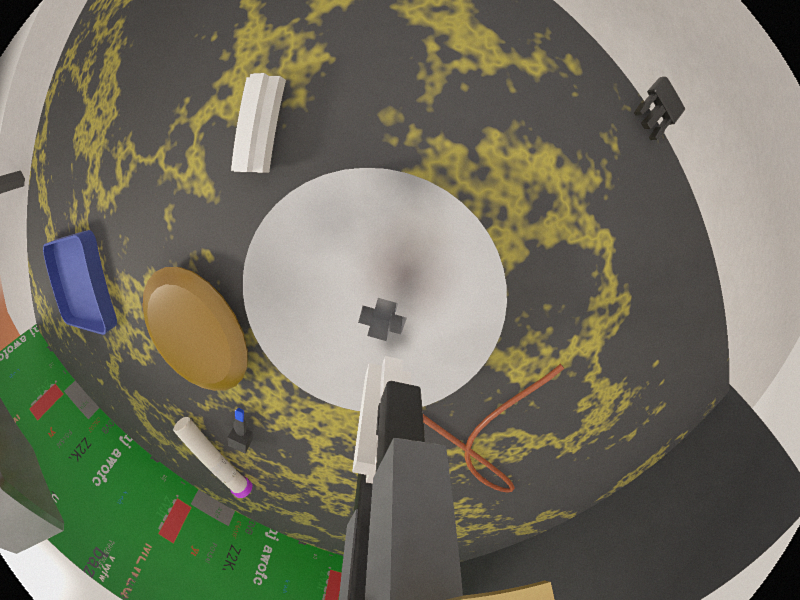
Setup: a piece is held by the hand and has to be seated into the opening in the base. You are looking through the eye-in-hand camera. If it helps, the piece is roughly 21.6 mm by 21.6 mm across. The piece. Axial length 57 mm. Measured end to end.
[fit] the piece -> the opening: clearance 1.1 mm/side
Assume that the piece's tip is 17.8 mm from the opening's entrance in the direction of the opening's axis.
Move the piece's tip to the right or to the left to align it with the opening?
left

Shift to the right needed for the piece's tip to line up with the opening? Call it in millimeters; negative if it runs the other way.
-7.2

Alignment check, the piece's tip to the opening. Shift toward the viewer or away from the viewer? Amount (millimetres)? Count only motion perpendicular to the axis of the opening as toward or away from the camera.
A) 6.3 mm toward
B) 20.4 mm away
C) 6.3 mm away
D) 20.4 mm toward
D

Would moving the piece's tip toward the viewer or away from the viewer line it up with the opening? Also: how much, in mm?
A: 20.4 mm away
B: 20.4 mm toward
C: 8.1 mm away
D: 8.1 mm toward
B

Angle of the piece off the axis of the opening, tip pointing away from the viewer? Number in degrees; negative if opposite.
-1.6

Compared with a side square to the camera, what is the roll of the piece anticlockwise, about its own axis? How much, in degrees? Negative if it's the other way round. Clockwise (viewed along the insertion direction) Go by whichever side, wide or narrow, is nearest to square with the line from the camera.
-13.3

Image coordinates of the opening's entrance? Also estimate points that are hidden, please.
(382, 320)

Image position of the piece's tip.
(387, 373)

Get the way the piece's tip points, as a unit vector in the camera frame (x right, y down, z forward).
[0.02, -0.46, 0.89]

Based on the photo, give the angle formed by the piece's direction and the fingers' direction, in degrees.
0.0

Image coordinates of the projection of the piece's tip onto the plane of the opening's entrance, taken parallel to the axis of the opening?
(390, 353)
